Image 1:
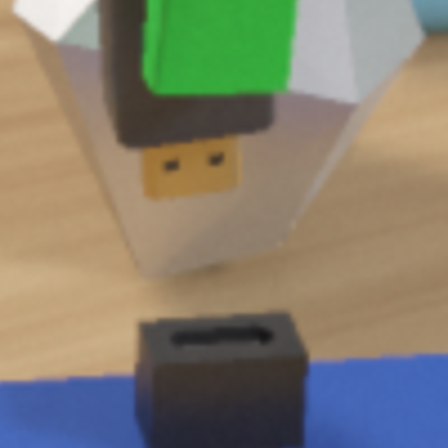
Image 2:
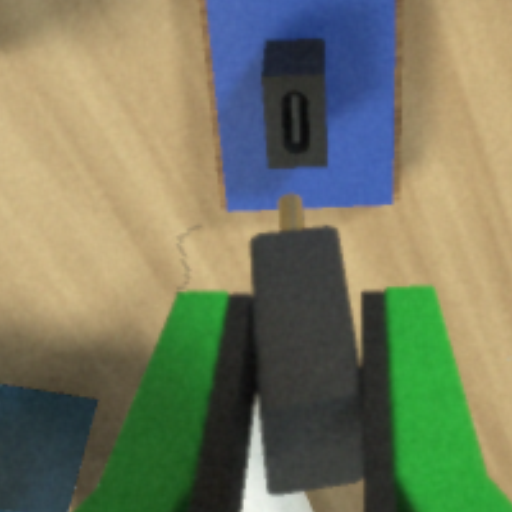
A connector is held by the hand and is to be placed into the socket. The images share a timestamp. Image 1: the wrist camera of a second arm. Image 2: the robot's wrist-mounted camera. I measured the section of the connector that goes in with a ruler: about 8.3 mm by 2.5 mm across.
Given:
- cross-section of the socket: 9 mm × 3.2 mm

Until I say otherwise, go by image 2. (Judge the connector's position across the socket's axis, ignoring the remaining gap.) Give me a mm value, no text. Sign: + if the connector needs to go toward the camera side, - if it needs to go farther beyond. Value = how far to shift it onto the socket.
3.1
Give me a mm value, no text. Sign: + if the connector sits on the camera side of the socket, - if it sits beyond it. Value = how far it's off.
-3.1
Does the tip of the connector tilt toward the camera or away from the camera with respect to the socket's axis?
toward
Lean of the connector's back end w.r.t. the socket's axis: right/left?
right
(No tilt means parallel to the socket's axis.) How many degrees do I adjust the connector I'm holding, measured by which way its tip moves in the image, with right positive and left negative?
6.0°
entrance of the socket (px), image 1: (222, 337)
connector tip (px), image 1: (192, 188)
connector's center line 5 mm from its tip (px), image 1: (189, 136)
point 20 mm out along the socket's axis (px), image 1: (232, 120)
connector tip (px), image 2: (291, 220)
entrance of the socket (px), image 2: (295, 123)
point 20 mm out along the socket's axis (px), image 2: (290, 237)
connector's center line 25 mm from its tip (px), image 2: (314, 446)
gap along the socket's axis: 13.8 mm
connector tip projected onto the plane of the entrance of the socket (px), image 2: (294, 144)
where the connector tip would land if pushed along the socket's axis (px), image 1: (185, 337)
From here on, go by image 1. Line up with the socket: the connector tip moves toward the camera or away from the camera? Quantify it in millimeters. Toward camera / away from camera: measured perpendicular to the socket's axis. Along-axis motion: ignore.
away, 0.4 mm
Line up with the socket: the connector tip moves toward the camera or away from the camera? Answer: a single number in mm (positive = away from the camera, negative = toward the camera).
0.4
